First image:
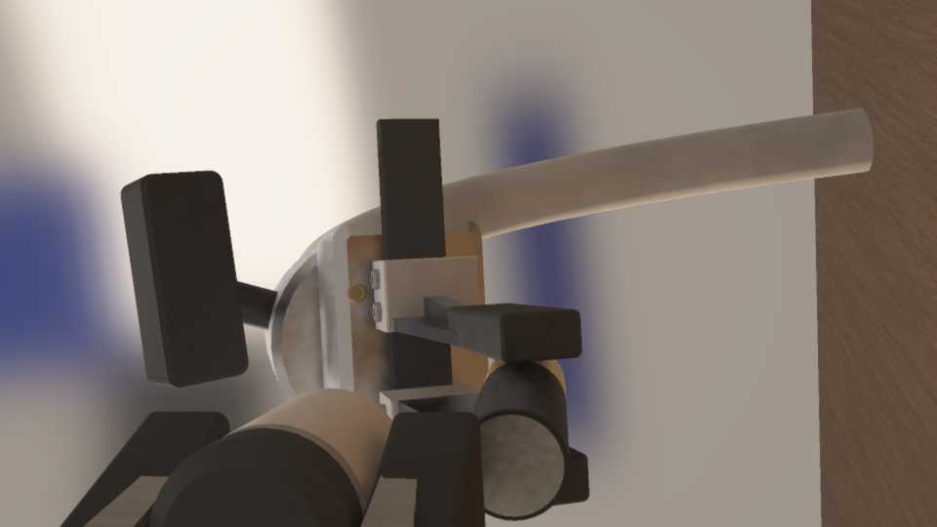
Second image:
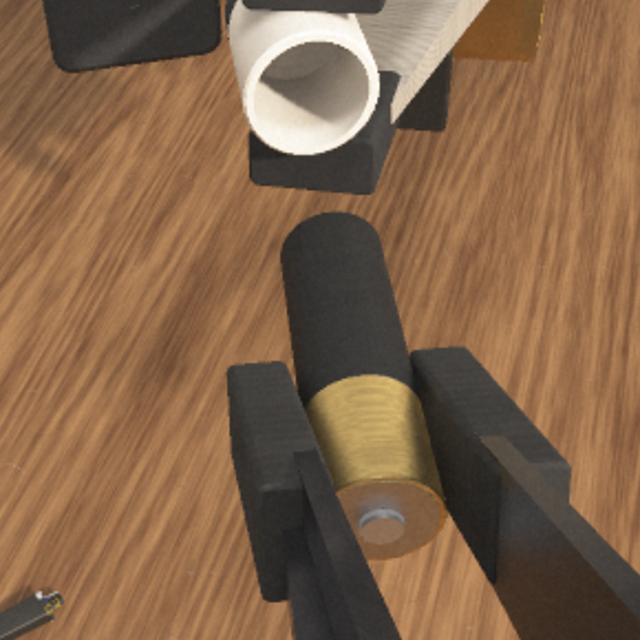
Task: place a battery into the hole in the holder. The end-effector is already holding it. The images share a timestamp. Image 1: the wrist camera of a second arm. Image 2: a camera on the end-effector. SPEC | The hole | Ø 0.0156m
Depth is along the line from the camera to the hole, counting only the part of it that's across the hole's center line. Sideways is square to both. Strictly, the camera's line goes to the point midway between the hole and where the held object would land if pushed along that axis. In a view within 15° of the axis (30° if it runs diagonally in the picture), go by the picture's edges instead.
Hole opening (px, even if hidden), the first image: (332,464)
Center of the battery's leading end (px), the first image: (512,465)
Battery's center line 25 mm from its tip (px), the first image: (520,417)
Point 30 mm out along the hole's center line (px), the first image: (382,416)
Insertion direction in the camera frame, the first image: [-0.10, 0.01, -0.99]
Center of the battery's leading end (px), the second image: (330,252)
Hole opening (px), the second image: (311,96)
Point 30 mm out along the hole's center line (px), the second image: (350,221)
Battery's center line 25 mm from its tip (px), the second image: (352,369)
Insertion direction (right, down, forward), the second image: [-0.02, -0.67, 0.74]
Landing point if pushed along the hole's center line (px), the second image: (322,225)
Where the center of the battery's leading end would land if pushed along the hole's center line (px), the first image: (509,480)

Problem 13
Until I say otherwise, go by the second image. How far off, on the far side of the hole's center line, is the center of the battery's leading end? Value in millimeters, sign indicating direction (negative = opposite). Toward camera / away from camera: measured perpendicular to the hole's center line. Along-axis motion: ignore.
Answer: 21

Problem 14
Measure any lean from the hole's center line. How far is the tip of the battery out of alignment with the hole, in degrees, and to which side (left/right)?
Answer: 3 degrees, right

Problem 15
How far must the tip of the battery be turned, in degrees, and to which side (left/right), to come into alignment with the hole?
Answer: 3 degrees, left
